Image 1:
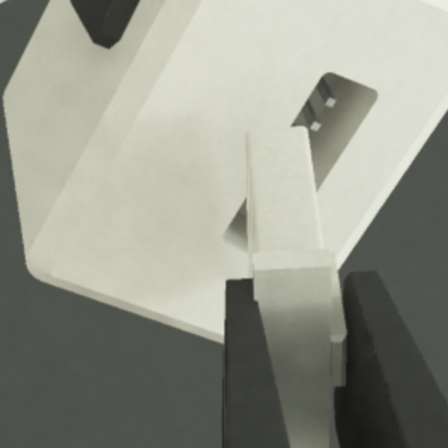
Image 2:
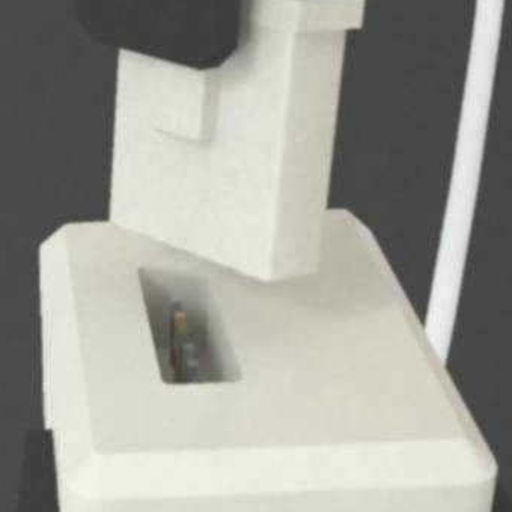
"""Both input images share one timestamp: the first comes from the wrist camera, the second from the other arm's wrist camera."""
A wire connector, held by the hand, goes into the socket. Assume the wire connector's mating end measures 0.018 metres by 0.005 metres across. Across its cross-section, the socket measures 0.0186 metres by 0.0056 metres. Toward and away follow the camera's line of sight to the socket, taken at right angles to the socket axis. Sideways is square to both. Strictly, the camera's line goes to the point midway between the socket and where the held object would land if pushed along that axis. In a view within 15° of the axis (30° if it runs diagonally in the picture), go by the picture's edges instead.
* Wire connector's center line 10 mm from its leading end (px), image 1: x=285, y=289
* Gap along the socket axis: 4.6 mm
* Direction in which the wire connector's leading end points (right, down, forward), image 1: [0.10, -0.65, 0.75]
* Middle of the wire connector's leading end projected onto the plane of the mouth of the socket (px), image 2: x=206, y=303
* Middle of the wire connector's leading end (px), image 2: x=208, y=248
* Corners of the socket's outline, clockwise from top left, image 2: x=136, y=266, x=207, y=263, x=244, y=381, x=162, y=385
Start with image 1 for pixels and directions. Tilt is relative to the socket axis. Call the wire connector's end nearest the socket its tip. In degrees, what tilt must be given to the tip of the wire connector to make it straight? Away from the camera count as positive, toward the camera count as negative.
+3.0°
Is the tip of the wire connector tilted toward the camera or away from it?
toward
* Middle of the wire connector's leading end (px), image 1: x=276, y=212
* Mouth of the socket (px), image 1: x=297, y=169
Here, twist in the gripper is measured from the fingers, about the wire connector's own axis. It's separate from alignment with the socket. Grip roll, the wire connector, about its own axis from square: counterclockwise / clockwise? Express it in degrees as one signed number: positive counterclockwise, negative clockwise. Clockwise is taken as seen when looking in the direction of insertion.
3.1
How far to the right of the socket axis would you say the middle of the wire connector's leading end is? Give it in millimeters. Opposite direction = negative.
-3.0
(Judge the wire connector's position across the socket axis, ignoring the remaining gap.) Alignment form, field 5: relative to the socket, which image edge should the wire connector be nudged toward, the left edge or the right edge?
Right edge
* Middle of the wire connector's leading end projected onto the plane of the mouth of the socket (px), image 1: x=265, y=185
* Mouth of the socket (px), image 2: x=186, y=320
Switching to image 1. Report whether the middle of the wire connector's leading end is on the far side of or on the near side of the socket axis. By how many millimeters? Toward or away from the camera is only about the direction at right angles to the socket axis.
0.2 mm to the far side
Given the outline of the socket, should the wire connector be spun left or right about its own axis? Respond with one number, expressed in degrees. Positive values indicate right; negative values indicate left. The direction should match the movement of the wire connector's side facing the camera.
31.8
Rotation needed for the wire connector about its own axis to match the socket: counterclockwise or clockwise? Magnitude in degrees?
31.8° clockwise
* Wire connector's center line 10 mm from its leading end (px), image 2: x=219, y=111
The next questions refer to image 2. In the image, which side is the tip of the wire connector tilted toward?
Left
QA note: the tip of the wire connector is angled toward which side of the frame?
Left
